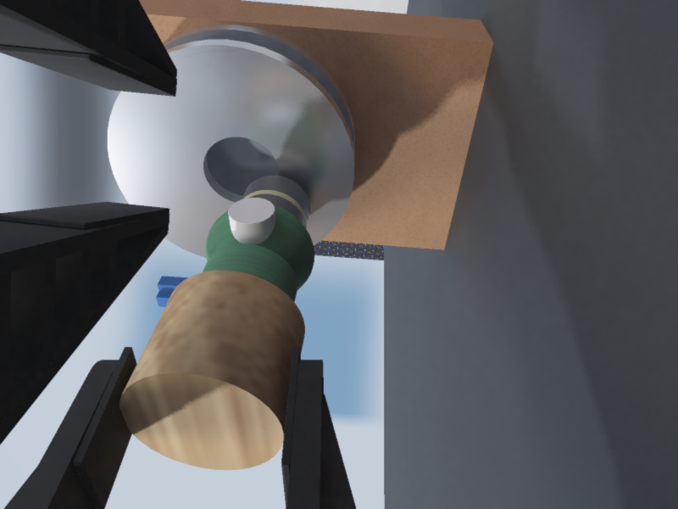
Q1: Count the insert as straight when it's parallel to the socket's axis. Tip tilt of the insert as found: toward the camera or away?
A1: As found, the tip is tilted 2° toward the camera.

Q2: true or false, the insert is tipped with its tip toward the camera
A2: true

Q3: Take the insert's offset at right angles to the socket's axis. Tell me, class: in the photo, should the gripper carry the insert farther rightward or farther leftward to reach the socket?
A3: It should carry it farther leftward.

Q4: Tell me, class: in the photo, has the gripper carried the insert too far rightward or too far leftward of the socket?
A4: It has carried it too far rightward.

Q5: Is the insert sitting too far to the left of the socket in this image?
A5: No

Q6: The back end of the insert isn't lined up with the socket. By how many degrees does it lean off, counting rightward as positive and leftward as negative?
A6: -3°

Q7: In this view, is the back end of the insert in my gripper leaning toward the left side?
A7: Yes

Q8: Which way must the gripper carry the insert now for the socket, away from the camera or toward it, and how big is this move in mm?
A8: Toward the camera, 6.4 mm.

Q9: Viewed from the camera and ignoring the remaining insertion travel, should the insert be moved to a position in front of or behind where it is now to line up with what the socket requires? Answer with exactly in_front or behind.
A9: in_front

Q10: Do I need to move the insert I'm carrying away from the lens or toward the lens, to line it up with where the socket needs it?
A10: I need to move it toward the lens.
